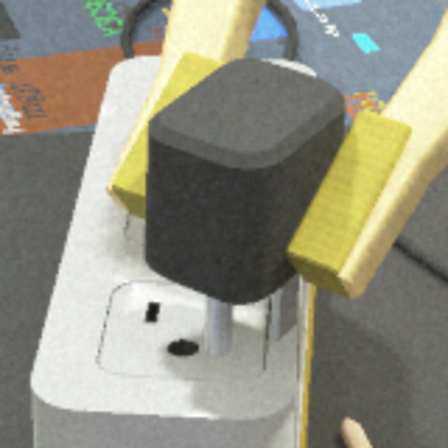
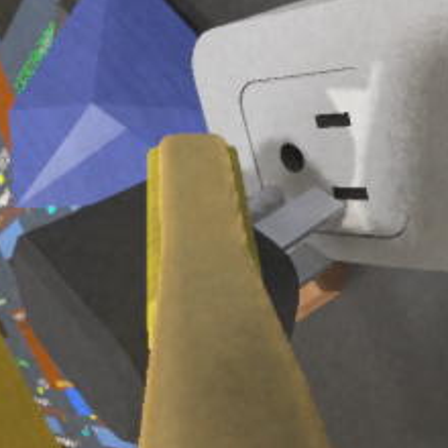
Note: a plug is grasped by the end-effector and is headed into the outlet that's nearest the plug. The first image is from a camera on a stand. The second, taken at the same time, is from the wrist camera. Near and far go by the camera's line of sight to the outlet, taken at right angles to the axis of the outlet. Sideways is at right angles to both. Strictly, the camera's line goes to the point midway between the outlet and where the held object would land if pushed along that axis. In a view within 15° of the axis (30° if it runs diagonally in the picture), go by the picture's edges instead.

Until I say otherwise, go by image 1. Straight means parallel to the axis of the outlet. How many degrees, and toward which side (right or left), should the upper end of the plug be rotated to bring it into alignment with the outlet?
2° to the left
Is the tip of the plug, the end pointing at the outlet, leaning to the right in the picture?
No
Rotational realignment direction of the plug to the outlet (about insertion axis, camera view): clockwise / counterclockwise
counterclockwise
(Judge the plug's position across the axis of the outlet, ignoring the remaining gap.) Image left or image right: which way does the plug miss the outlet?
Image right
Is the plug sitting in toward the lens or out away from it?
in
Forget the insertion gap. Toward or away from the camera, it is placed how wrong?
Too much toward the camera
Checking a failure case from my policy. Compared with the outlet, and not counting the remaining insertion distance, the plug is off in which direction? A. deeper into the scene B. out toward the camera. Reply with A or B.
B
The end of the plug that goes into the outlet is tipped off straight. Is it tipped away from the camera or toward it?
away
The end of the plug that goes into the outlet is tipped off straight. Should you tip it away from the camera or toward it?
toward
